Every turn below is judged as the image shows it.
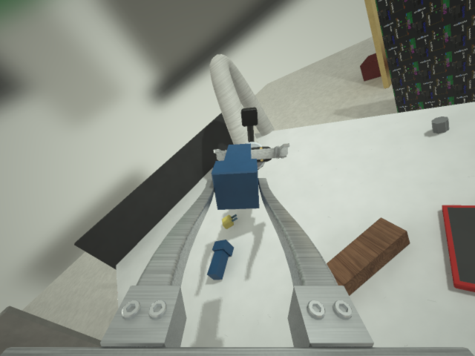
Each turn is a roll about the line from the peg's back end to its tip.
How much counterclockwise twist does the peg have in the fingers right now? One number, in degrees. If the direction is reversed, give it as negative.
5.1

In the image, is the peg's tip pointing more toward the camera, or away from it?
away

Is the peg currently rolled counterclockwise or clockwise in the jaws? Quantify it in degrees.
counterclockwise, 5.1°
